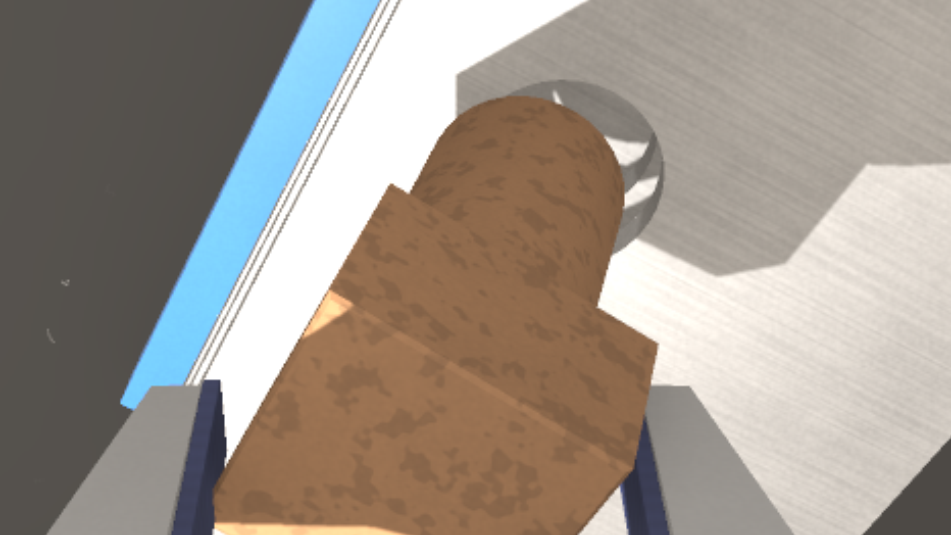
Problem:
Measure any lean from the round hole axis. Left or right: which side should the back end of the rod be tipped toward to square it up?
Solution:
Right

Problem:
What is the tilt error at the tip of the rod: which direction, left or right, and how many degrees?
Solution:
Right, 9°

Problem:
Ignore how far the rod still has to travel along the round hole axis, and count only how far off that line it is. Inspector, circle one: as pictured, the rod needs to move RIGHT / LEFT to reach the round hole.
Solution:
Right

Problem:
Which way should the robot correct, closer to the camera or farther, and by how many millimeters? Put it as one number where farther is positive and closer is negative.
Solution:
+2.2 mm
